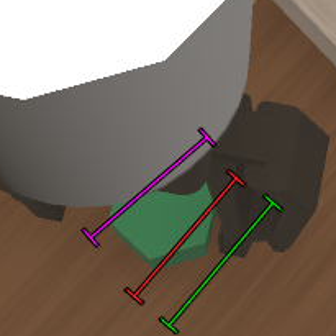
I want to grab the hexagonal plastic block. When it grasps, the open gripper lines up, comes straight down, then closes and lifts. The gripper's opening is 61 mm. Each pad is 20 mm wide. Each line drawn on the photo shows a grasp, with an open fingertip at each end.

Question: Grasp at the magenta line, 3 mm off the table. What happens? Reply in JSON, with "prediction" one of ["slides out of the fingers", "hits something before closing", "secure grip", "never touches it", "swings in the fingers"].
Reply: {"prediction": "secure grip"}
